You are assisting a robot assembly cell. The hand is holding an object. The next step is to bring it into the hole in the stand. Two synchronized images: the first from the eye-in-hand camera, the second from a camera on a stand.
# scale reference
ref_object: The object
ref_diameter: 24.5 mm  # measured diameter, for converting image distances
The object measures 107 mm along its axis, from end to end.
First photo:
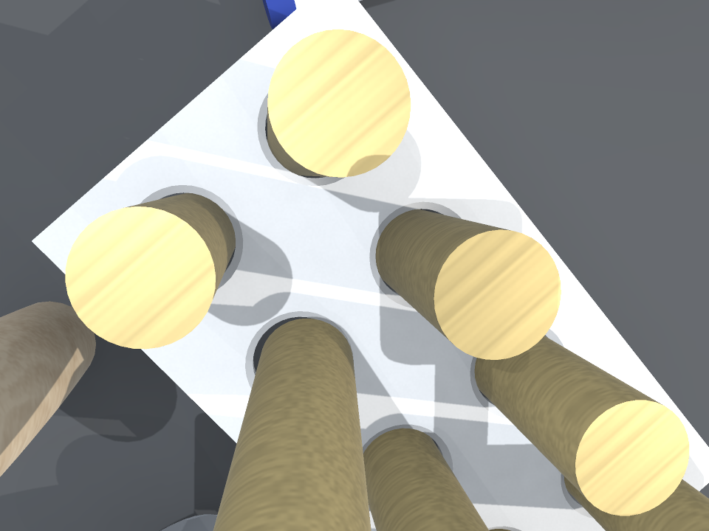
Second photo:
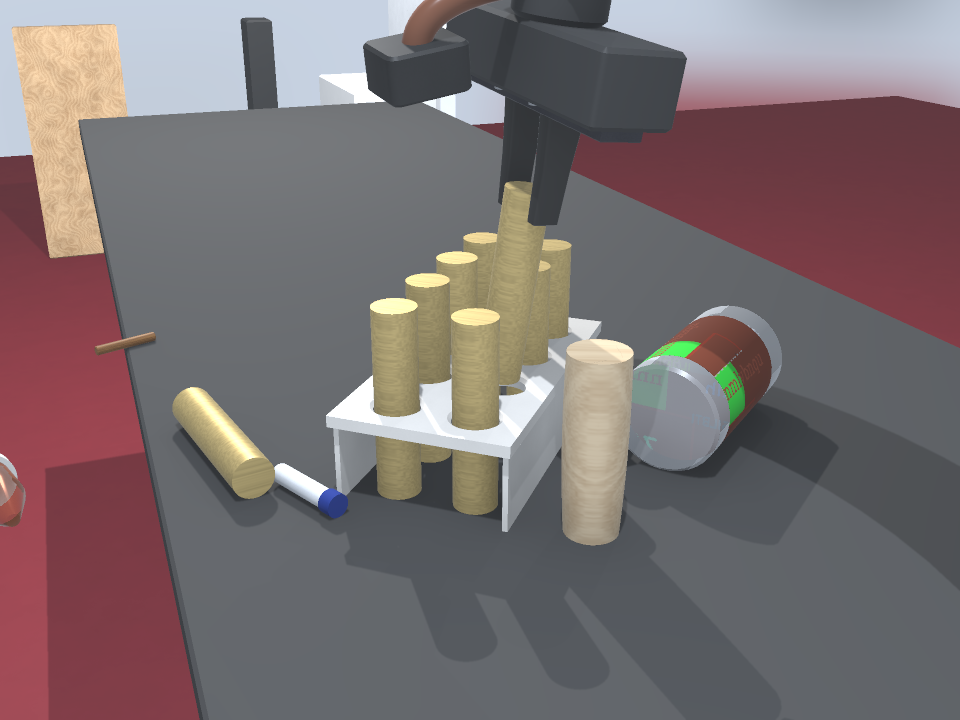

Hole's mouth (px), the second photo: [503, 384]
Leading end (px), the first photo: [307, 362]

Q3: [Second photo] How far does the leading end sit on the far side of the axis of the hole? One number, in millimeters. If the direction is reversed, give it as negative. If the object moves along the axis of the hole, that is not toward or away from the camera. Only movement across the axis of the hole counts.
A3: 0
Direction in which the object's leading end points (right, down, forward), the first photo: [-0.04, -0.25, 0.97]
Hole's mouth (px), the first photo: [300, 364]
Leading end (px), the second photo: [498, 374]
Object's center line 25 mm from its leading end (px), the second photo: [504, 334]

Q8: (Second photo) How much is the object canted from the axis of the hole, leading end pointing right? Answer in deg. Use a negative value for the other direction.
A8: -7.7

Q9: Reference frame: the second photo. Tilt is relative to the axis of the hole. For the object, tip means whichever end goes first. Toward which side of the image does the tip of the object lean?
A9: Left
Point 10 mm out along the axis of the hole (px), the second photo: [503, 368]
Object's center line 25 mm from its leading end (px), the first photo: [303, 406]

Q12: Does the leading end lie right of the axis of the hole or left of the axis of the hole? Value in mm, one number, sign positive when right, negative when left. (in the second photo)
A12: -3

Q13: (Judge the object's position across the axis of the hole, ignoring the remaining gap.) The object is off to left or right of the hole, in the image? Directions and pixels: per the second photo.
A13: Left
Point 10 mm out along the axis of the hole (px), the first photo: [302, 375]

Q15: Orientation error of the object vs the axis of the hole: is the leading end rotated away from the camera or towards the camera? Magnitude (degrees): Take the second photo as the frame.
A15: 1.9° away

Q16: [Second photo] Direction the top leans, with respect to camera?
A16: Toward the camera.
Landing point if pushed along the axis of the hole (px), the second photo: [498, 384]
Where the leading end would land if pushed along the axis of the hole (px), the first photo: [305, 355]

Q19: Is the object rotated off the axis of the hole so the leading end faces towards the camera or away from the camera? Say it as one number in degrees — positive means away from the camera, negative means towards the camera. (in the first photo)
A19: -4.7

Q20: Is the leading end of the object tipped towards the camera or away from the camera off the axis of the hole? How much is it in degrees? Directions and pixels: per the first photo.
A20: 4.7° towards
